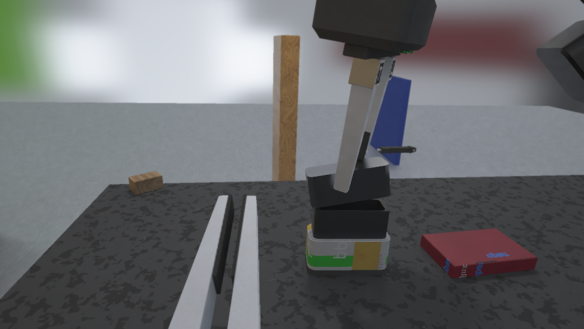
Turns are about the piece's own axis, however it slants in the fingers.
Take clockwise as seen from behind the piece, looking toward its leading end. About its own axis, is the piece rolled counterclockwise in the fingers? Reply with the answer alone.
Yes
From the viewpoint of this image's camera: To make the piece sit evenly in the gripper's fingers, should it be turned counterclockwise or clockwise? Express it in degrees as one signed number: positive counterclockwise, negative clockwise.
-28
